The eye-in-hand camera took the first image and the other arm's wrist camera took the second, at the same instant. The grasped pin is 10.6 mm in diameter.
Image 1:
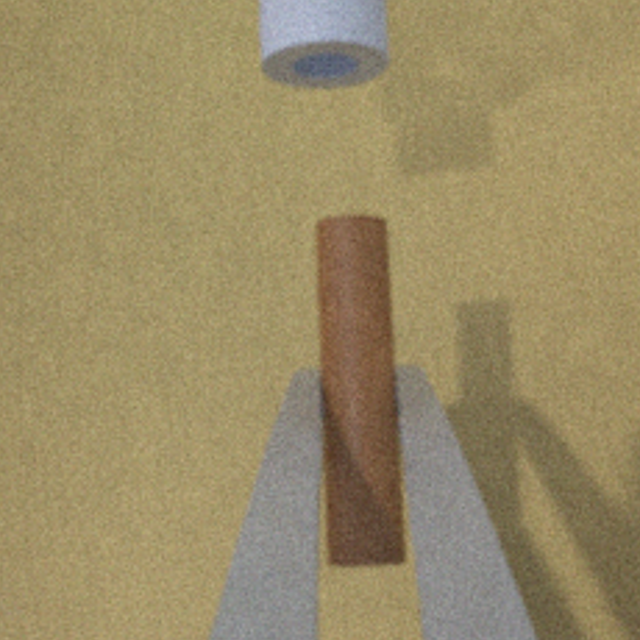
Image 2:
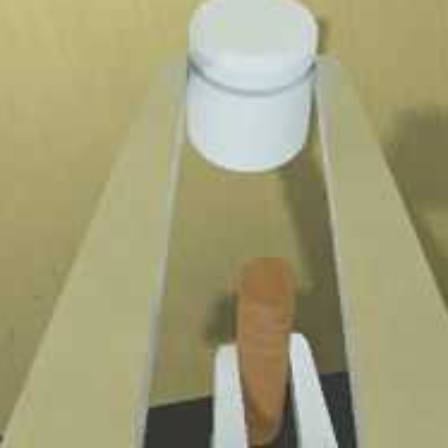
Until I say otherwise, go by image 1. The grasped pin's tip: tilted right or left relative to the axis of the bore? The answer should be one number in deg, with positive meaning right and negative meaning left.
0
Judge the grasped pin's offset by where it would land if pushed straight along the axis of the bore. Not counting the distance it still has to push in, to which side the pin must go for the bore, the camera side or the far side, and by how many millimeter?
To the far side, 11.0 mm.
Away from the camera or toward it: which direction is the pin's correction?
Away from the camera.
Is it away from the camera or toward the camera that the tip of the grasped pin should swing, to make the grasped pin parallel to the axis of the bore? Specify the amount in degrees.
0°
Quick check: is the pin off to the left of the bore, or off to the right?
It's off to the right.
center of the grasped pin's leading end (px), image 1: (351, 223)
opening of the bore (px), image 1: (325, 66)
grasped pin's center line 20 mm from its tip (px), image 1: (357, 361)
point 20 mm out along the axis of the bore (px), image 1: (329, 181)
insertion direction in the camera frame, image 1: [-0.04, -0.94, 0.34]
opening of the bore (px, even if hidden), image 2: (247, 124)
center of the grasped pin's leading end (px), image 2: (268, 280)
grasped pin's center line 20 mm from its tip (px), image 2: (263, 345)
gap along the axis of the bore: 0.0297 m
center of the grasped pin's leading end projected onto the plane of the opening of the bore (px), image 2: (278, 169)
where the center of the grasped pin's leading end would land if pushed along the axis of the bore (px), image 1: (342, 39)
